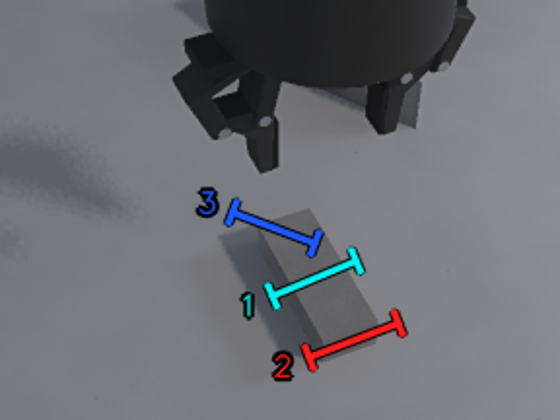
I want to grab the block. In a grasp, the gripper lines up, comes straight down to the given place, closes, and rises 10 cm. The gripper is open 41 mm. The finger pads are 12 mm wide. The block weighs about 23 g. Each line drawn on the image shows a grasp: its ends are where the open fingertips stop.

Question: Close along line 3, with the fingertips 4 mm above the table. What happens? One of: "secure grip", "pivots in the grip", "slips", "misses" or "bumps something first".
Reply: bumps something first
